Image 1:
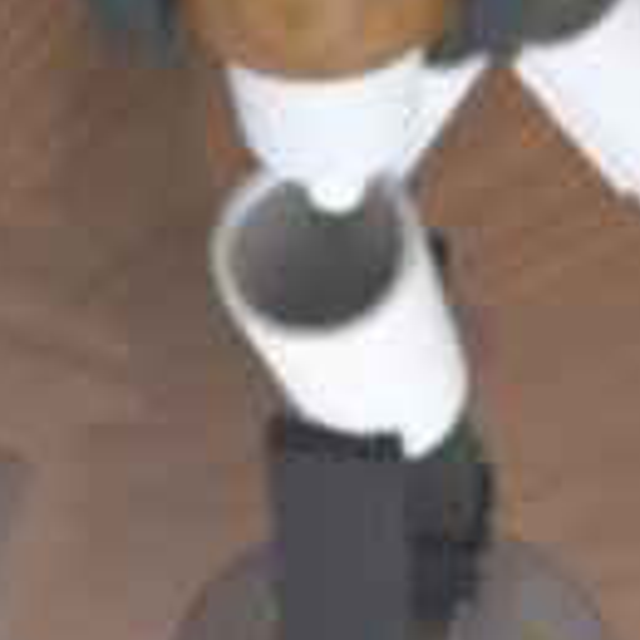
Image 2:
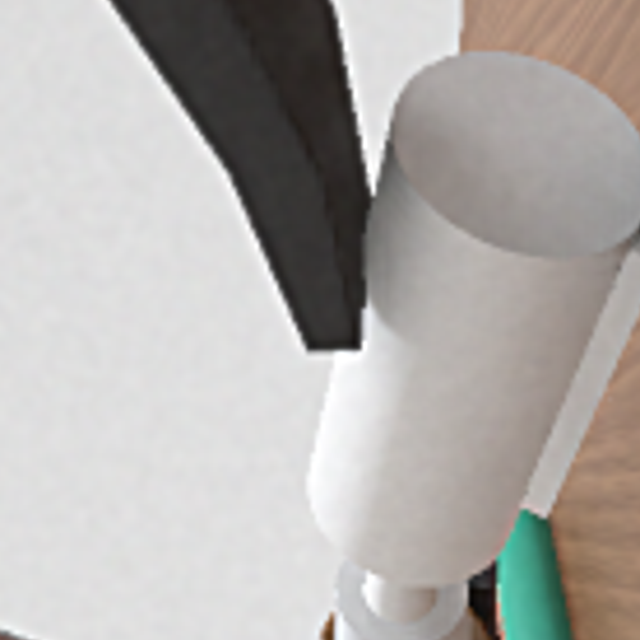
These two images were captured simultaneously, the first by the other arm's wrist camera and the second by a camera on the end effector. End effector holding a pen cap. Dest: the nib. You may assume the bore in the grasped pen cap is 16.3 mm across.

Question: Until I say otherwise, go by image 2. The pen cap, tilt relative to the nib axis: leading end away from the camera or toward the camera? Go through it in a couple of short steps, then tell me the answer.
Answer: Leading end at (412, 499)
30 mm back along its center line: (487, 269)
If it were straight, that would be at (407, 287)
The difference has a component of 24.6 px away from the camera
At about 11.09 px/mm, that's 24.6 / 11.09 = 2.2 mm
Its tail end leans asin(2.2 / 30) = 4° that way, so its leading end points toward the camera
So: Toward

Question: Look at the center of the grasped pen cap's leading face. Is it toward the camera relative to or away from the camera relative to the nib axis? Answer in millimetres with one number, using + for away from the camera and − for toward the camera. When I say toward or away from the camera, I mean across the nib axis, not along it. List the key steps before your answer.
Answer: Image 2: leading end at (412, 499), nib at (399, 538)
Image 1: leading end at (315, 244), nib at (335, 186)
Let g be the gap along the axis, d the offset away from image 2's camera, and s the offset to the right in image 2
s ≈ 1.3 mm
In image 2 it looks 3.5 mm out along the axis: 0.49 g + 0.87 d - 0.01 s = 3.5
In image 1 it looks -2.3 mm across the axis (right is positive): 0.94 d + 0.33 s = -2.3
Solving: g = 12.3 mm, d = -2.9 mm
So: -2.9

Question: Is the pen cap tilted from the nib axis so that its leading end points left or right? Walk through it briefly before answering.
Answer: Leading end at (412, 499)
30 mm back along its center line: (487, 269)
If it were straight, that would be at (407, 287)
The difference has a component of 81.0 px right
At about 13.37 px/mm, that's 81.0 / 13.37 = 6.1 mm
Its tail end leans asin(6.1 / 30) = 12° that way, so its leading end points left
So: Left

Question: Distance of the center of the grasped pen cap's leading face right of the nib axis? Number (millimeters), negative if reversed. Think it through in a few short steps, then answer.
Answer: Leading end at (412, 499), nib at (399, 538)
Gap along the axis ≈ 12.1 mm
Pushed straight on, it lands at (413, 564)
Its miss has a component of 12.9 px right
Scale that way ≈ 10.26 px/mm
Offset = 12.9 / 10.26 = 1.3 mm
So: 1.3
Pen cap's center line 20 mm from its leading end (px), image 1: (351, 317)
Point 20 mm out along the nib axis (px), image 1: (345, 306)
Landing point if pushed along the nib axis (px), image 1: (306, 166)
